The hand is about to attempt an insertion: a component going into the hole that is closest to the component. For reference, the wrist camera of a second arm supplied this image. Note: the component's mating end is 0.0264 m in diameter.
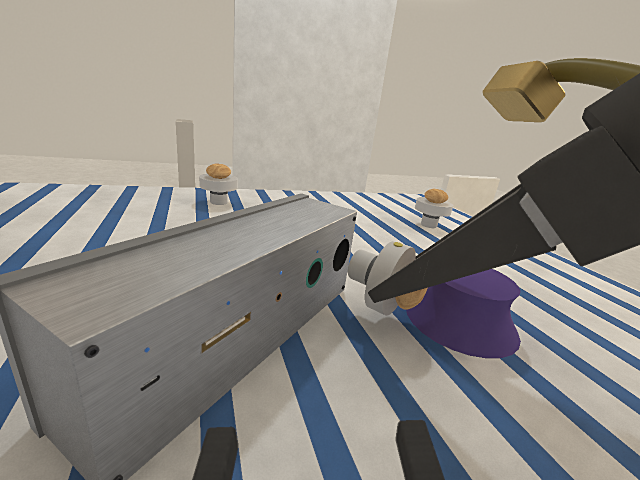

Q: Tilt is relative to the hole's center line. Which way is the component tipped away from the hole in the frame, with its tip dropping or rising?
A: rising
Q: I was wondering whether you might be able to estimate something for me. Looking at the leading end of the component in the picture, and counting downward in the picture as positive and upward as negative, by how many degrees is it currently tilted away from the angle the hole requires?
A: -3°
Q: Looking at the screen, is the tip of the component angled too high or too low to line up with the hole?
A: Too high
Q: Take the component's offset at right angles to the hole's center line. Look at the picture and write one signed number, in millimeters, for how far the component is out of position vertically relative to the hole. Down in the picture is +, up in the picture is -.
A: +2.8 mm
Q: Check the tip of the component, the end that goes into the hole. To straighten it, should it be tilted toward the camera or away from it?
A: Toward the camera
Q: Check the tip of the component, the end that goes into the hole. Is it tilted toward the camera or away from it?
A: Away from it
